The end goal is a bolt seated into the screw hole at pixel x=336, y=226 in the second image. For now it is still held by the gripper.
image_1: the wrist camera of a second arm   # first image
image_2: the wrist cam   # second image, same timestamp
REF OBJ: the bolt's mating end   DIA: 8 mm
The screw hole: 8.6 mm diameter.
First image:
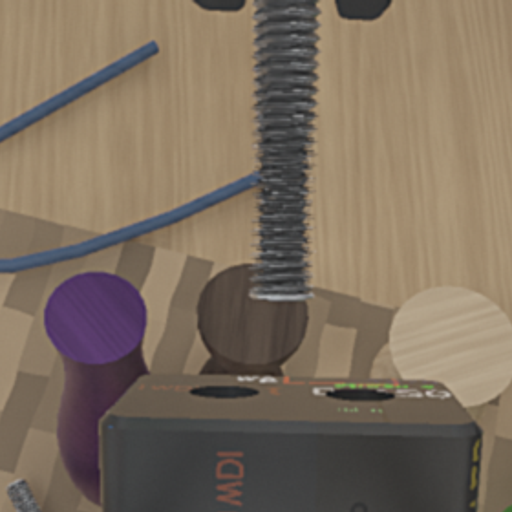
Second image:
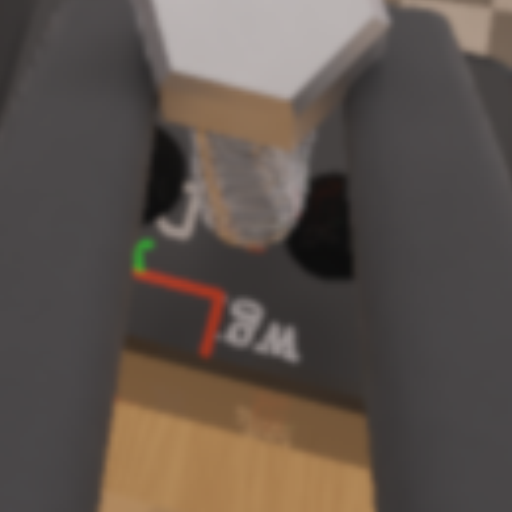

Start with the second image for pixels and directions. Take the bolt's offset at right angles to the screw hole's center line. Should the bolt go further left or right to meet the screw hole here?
right
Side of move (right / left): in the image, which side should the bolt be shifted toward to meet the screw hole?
Right
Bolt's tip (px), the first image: [281, 298]
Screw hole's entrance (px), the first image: [224, 391]
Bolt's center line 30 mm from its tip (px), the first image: [286, 30]
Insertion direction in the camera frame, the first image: [-0.02, 0.97, 0.25]
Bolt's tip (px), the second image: [249, 194]
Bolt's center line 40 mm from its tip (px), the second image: [255, 37]
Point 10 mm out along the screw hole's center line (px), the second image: [342, 198]
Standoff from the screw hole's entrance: 11.3 mm
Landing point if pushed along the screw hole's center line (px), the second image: [248, 226]
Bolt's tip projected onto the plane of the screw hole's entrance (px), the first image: [279, 390]
